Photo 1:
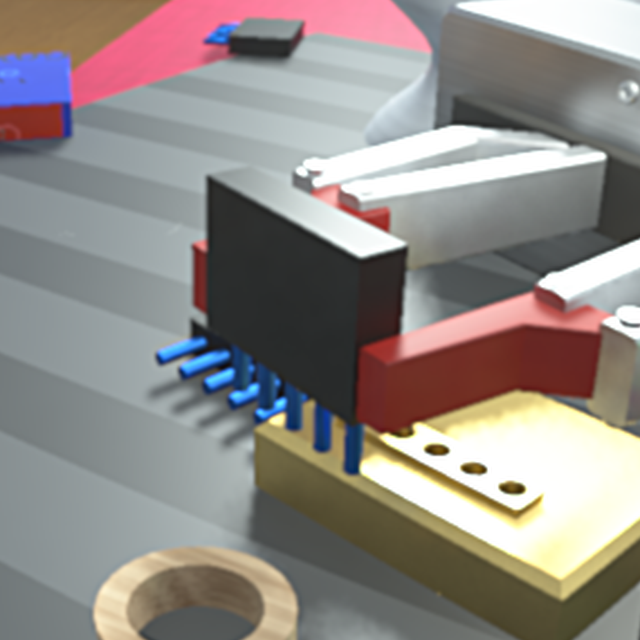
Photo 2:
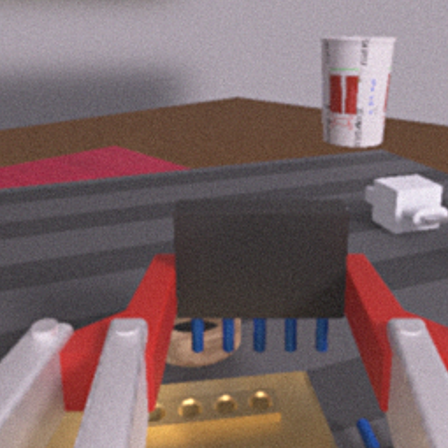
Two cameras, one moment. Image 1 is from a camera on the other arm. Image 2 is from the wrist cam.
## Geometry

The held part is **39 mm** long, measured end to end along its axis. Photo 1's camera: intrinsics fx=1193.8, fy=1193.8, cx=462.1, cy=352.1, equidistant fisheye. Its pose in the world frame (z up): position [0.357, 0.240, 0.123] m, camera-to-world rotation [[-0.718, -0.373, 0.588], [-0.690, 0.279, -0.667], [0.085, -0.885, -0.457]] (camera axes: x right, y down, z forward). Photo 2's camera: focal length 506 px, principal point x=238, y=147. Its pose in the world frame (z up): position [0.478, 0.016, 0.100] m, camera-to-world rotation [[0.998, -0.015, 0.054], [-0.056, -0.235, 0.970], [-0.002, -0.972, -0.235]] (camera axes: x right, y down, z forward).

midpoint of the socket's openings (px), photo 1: x=436, y=449
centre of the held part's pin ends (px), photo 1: x=293, y=427
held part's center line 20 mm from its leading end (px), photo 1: x=296, y=320
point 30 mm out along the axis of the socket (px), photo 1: x=451, y=288
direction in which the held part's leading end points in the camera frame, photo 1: [-0.09, 0.89, 0.46]
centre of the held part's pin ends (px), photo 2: x=259, y=348
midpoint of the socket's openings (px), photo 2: x=190, y=408
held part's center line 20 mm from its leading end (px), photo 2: x=260, y=278
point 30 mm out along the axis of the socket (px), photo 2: x=187, y=288
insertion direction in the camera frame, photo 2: [0.00, 0.97, 0.24]
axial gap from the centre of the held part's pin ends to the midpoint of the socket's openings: 3 mm
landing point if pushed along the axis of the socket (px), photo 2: x=259, y=357
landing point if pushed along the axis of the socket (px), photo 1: x=293, y=440

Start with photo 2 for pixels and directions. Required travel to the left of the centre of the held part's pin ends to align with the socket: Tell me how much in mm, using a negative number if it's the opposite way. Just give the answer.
17

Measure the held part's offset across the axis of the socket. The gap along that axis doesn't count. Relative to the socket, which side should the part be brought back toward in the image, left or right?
Left

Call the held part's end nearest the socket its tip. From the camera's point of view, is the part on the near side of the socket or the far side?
The far side.

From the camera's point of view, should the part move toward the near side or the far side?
Toward the near side.

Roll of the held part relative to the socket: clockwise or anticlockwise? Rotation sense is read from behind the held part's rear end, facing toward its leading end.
clockwise

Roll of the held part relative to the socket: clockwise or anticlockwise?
clockwise
